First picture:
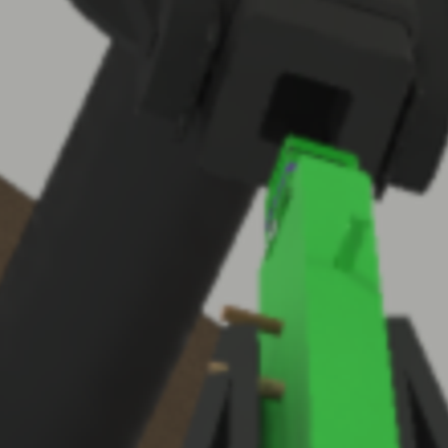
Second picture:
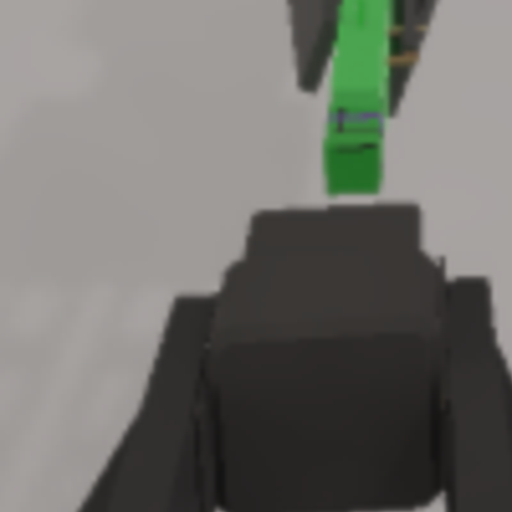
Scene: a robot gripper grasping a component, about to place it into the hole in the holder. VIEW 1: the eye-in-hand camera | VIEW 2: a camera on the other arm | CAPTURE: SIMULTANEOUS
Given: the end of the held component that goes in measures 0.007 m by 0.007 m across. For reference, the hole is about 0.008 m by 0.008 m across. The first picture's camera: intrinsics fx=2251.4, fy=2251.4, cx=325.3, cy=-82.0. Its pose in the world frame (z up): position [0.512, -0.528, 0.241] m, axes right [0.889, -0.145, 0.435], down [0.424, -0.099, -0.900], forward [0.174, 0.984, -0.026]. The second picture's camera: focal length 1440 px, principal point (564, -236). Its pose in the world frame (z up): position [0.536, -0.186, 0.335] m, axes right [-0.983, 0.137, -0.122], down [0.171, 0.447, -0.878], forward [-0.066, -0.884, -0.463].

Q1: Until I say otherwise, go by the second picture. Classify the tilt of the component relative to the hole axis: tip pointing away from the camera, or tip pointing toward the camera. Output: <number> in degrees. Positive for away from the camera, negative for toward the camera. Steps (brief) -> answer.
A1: Tip at (352, 170)
50 mm back along its center line: (368, 10)
If it were straight, that would be at (364, 9)
The difference has a component of 1.0 px away from the camera
At about 6.03 px/mm, that's 1.0 / 6.03 = 0.2 mm
Its back end leans asin(0.2 / 50) = 0° that way
=> 0
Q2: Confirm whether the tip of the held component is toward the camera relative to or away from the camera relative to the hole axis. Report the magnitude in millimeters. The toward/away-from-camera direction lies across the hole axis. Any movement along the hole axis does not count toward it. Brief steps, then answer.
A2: The second picture: tip at (352, 170), hole at (339, 279)
The first picture: tip at (311, 177), hole at (305, 116)
Let g be the gap along the axis, d the offset away from the second picture's camera, and s the offset to the right in the second picture
s ≈ 0.5 mm
In the second picture it looks 12.5 mm out along the axis: 0.54 g - 0.84 d = 12.5
In the first picture it looks 5.8 mm out along the axis: 0.39 g + 0.88 d - 0.26 s = 5.8
Solving: g = 19.9 mm, d = -2.1 mm
=> toward, 2.1 mm
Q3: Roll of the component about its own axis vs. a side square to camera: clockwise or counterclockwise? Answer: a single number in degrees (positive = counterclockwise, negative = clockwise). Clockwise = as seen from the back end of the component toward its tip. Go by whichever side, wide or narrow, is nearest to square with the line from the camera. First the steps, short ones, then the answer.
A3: Across its tip, its midline runs from (323, 171) to (381, 168)
Square to the camera, that would run from (323, 168) to (381, 172)
So it's rolled about 7° clockwise
=> -7
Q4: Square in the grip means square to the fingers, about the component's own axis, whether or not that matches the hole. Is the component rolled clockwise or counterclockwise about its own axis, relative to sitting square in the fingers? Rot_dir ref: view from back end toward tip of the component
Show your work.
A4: Across its tip, its midline runs from (323, 171) to (381, 168)
Square in the fingers, that would run from (324, 162) to (379, 178)
So it's rolled about 21° clockwise
=> clockwise
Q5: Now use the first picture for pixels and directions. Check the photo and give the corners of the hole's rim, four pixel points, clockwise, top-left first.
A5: (280, 70), (354, 92), (329, 161), (255, 139)
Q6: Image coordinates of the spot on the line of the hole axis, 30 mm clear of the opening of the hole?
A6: (315, 247)
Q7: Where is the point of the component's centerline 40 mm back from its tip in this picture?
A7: (321, 395)
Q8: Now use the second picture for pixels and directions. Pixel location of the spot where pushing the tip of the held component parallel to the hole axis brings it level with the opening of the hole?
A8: (345, 261)
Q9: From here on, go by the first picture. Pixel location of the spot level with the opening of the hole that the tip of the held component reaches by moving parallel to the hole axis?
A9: (304, 96)
